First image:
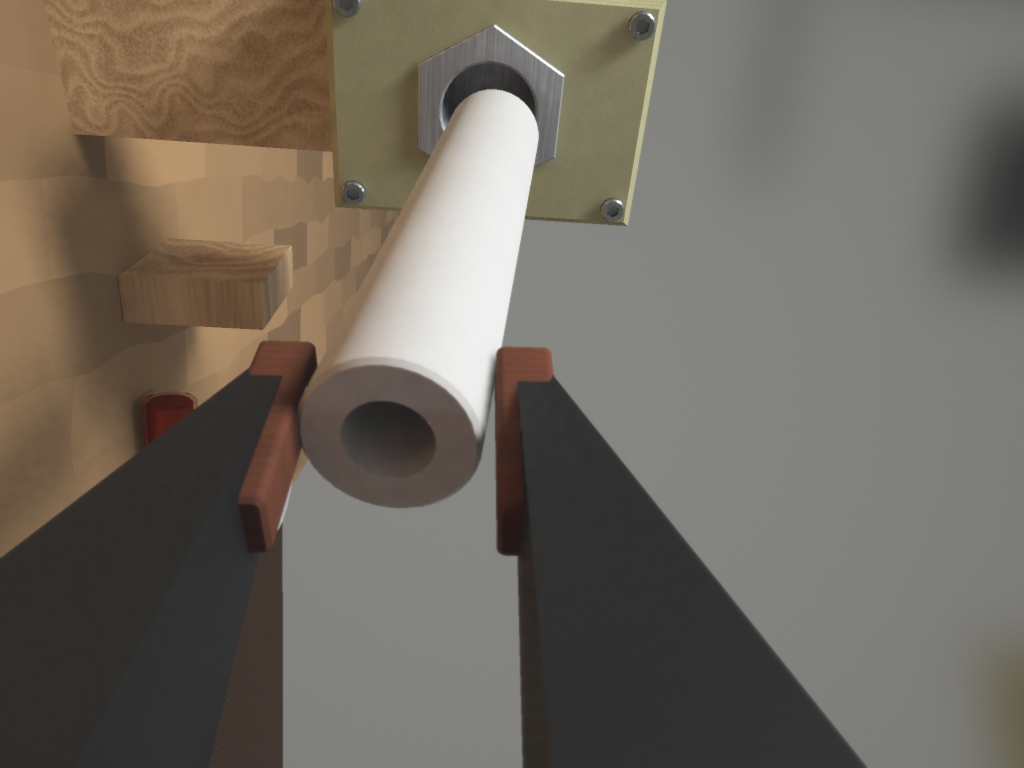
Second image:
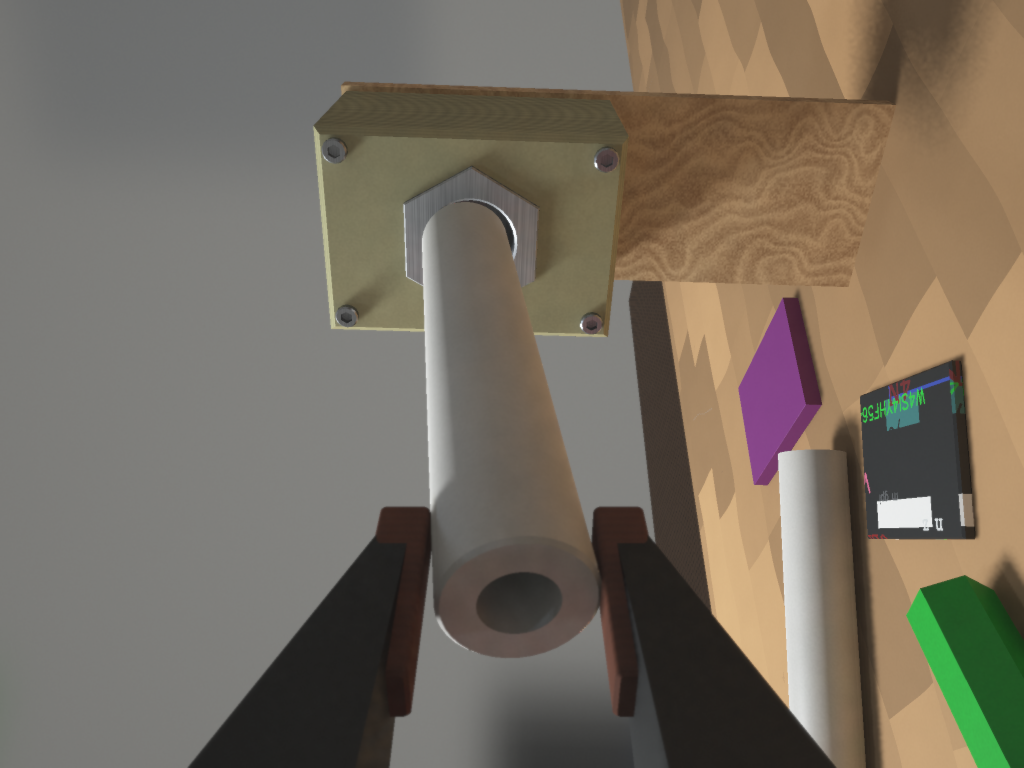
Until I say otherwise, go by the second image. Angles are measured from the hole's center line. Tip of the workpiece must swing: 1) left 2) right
2

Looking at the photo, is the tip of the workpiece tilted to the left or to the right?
To the left.

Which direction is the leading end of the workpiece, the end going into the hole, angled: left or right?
left

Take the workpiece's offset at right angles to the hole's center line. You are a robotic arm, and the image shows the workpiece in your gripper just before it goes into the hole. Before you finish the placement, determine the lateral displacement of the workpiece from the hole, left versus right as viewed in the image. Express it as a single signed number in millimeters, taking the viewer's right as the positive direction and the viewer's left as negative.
-2 mm

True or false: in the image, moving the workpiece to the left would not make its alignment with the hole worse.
False

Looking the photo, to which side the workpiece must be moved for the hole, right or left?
Right

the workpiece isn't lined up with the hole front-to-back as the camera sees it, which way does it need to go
back, away from the camera

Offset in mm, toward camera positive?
3 mm
